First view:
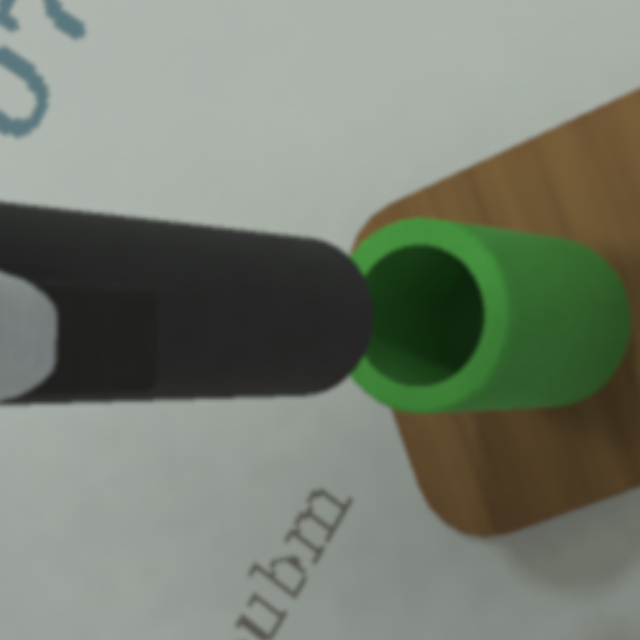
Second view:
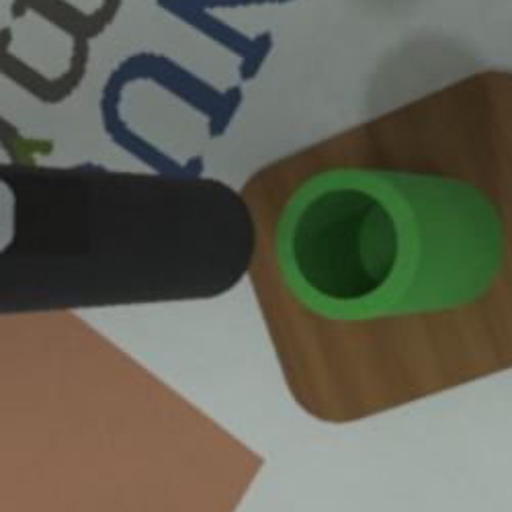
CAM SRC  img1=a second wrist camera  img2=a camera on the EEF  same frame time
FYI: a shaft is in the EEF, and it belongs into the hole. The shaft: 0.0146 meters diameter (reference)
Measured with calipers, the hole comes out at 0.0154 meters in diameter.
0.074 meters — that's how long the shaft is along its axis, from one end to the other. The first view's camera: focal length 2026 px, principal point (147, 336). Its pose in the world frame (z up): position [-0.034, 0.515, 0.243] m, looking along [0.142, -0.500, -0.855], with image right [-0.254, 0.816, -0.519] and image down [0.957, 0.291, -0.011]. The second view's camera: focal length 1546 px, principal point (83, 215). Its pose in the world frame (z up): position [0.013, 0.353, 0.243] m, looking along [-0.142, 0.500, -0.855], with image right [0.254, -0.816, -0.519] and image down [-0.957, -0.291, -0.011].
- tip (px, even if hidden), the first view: (306, 316)
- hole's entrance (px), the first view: (417, 315)
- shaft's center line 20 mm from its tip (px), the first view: (197, 312)
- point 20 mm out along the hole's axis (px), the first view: (336, 311)
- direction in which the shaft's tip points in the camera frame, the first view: [0.52, 0.01, 0.85]
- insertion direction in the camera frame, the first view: [0.52, 0.01, 0.85]
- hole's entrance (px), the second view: (344, 244)
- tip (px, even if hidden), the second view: (203, 238)
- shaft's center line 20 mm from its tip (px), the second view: (120, 238)
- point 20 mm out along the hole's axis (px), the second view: (285, 244)
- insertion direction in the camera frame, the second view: [0.52, 0.01, 0.85]
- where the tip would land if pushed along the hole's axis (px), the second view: (316, 237)
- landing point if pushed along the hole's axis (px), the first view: (453, 323)

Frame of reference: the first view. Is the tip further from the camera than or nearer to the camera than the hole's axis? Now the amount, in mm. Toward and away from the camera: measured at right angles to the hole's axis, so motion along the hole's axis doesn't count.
nearer, 4 mm

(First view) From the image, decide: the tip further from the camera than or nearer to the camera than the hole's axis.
nearer

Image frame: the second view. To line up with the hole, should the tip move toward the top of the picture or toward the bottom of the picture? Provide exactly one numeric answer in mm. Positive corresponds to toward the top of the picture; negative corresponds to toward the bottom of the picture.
-1
